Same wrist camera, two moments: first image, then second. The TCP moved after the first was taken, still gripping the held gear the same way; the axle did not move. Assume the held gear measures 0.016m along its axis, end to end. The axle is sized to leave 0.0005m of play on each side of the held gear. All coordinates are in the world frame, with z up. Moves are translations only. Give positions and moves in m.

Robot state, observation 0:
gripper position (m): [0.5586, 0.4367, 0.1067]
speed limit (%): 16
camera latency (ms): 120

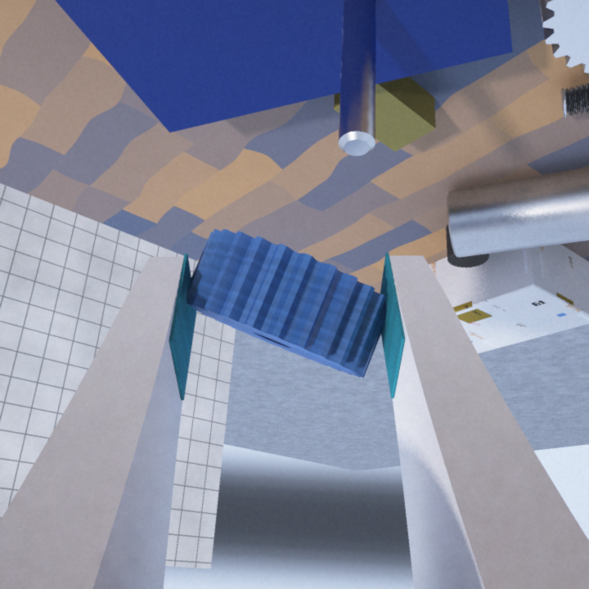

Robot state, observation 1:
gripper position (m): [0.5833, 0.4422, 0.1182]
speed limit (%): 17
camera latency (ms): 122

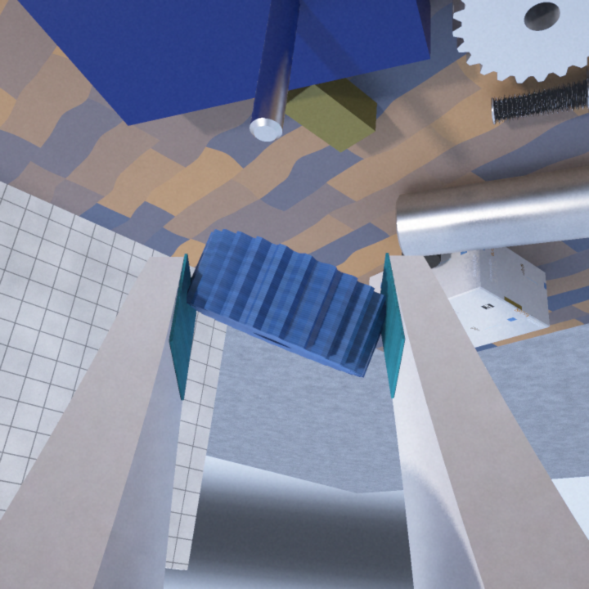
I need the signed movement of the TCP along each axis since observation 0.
[0.0247, 0.0055, 0.0115]

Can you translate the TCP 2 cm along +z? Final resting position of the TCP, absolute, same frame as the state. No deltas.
[0.5833, 0.4422, 0.1382]
